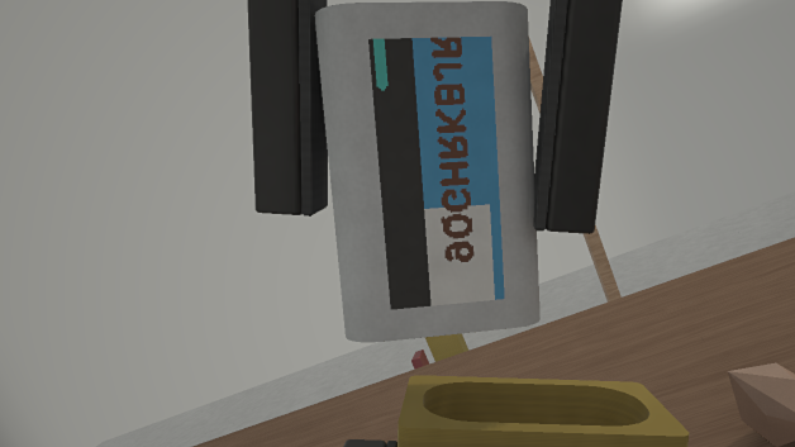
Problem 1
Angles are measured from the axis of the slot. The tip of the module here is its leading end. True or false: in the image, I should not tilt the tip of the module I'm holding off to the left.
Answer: False
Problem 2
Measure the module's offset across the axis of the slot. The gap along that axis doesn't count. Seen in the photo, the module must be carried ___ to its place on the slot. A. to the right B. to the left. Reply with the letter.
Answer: A
